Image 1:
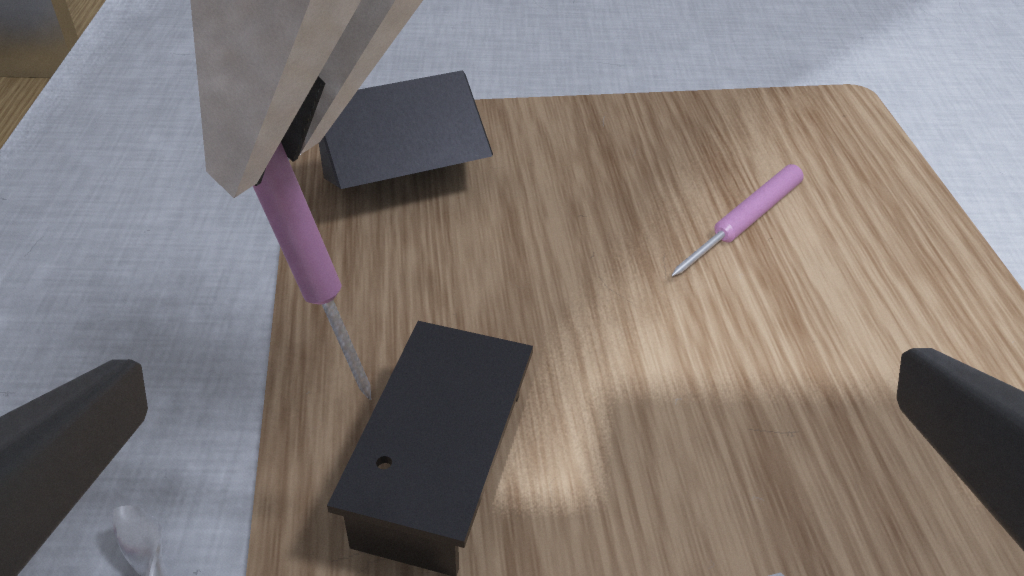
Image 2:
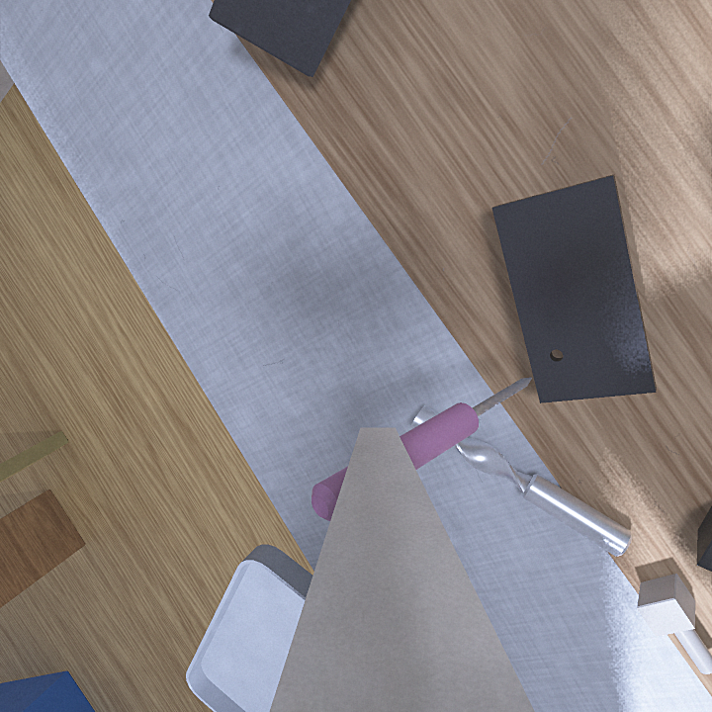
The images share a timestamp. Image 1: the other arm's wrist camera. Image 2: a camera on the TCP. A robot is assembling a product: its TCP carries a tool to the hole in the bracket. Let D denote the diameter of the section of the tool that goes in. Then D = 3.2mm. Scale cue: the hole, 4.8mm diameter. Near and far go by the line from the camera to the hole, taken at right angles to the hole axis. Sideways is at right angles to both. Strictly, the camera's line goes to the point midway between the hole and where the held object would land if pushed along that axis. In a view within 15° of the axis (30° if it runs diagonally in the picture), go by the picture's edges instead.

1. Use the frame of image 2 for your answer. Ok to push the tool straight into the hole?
Not yet. Tilt the tool's back end 16° right and 7° towards the camera, pivoting on its tip. Move the tool 0.36 cm right. Then slide it straight in.
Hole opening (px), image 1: (384, 462)
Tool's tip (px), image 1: (370, 399)
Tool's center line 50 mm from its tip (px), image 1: (306, 254)
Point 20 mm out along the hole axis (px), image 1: (378, 421)
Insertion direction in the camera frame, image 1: [-0.02, 0.72, 0.69]
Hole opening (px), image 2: (556, 355)
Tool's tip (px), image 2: (531, 377)
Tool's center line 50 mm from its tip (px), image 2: (441, 432)
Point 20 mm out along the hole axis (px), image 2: (545, 375)
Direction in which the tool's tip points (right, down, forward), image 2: [0.70, -0.30, 0.65]
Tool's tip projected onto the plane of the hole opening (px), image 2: (547, 351)
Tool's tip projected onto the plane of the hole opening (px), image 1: (377, 454)
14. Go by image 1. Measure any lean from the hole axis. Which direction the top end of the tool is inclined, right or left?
It is inclined to the left.
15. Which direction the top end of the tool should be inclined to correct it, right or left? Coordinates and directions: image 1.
It should be inclined to the right.
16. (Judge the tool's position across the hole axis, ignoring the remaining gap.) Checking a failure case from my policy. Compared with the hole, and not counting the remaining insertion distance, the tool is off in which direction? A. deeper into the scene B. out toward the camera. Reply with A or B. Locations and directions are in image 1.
A
